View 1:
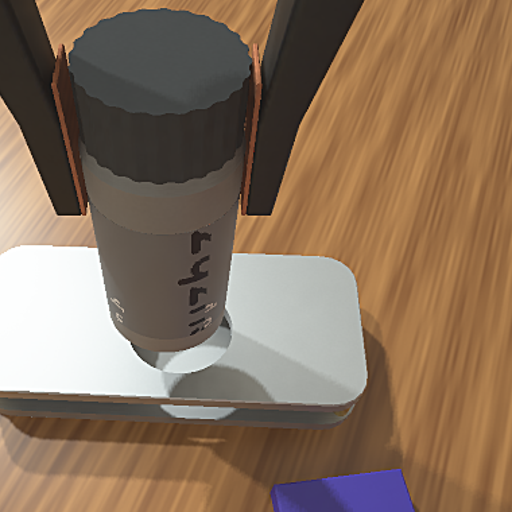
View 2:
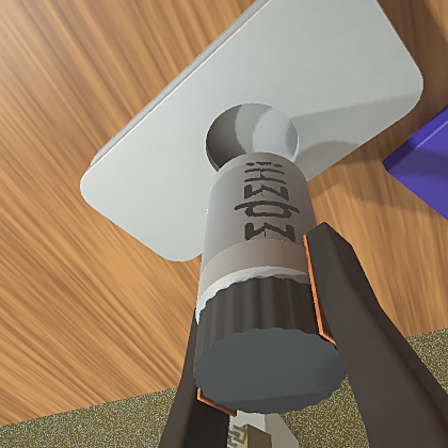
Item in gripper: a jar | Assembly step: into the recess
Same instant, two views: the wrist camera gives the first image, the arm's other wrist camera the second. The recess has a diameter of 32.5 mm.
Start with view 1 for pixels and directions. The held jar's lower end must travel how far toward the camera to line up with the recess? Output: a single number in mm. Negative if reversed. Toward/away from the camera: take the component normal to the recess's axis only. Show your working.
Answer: View 1: leading end at [167, 308], recess at [180, 328]
View 2: leading end at [258, 192], recess at [252, 147]
Let g be the gap along the axis, d the offset away from view 1's camera, and s the offset to the right in view 1
s ≈ -3.5 mm
In view 1 it looks 5.3 mm out along the axis: 0.59 g + 0.81 d + 0.02 s = 5.3
In view 2 it looks 14.4 mm out along the axis: 0.49 g - 0.62 d - 0.62 s = 14.4
Solving: g = 17.4 mm, d = -6.0 mm
Answer: -6.0
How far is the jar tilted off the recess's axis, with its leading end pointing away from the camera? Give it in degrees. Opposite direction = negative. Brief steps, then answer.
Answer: If it were straight, the jar would be seen about 38° from end-on
It's seen about 39° from end-on
Its back end leans 39 - 38 = 1° away from the camera, so its leading end points toward the camera
Answer: -1
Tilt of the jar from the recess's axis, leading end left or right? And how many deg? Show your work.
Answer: Leading end at [167, 308]
50 mm back along its center line: [162, 136]
If it were straight, that would be at [157, 138]
The difference has a component of 5.6 px right
At about 5.4 px/mm, that's 5.6 / 5.4 = 1.0 mm
Its back end leans asin(1.0 / 50) = 1° that way, so its leading end points left
Answer: Left, 1°
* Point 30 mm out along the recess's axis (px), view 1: [178, 258]
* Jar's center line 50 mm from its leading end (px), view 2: [266, 318]
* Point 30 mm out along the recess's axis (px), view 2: [253, 198]
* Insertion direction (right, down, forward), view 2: [0.00, -0.60, 0.80]
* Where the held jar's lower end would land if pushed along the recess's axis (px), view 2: [257, 163]
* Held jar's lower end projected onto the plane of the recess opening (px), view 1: [169, 344]
